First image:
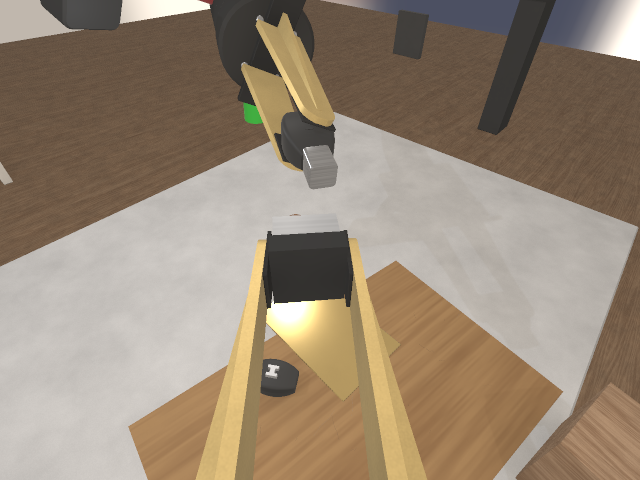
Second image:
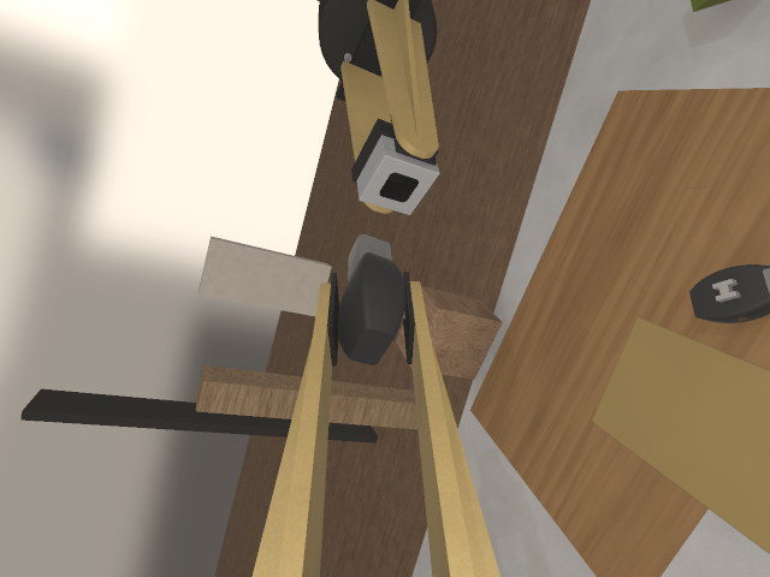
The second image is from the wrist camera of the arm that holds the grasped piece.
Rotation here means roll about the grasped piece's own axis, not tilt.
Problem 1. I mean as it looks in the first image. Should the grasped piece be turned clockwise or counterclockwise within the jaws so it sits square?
clockwise

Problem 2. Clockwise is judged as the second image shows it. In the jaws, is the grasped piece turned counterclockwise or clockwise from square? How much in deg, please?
clockwise, 24°

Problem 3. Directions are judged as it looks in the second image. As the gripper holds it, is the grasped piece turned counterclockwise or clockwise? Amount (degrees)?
clockwise, 24°

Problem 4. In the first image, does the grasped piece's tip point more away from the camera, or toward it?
toward

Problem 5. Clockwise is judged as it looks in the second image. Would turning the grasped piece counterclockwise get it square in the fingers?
yes
